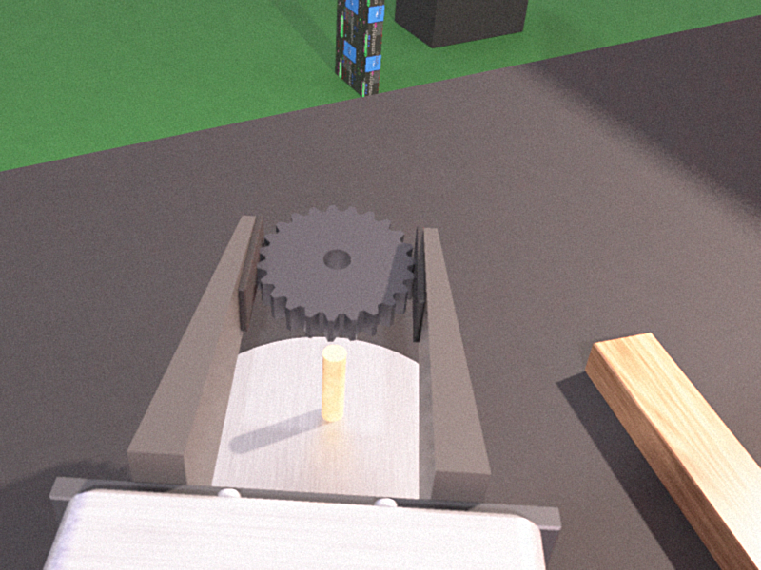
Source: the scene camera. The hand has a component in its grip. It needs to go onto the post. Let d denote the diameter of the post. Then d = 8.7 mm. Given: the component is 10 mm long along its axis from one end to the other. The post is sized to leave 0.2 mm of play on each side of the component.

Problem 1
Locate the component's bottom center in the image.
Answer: (336, 281)

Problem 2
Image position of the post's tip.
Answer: (334, 353)

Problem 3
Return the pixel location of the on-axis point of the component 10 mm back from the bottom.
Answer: (337, 260)

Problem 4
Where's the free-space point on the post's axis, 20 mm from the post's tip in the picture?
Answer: (336, 312)

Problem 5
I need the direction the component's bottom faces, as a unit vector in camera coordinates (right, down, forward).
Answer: [-0.06, 0.67, 0.74]

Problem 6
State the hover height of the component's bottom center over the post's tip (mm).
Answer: 39.1

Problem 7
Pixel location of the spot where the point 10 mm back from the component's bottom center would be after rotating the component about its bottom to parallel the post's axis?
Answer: (337, 257)

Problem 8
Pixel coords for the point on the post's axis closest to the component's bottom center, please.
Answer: (338, 270)

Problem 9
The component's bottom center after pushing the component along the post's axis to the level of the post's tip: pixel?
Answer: (333, 364)

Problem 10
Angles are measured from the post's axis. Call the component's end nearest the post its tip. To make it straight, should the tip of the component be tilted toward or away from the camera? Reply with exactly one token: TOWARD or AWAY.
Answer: TOWARD

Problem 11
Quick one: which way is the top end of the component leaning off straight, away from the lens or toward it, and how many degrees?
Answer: Toward the lens, 8°

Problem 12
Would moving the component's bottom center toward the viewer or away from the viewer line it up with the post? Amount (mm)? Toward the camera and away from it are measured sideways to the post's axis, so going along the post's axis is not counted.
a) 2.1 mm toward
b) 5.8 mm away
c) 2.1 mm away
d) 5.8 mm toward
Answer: b

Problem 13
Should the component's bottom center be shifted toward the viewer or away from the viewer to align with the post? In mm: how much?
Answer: 5.8 mm away
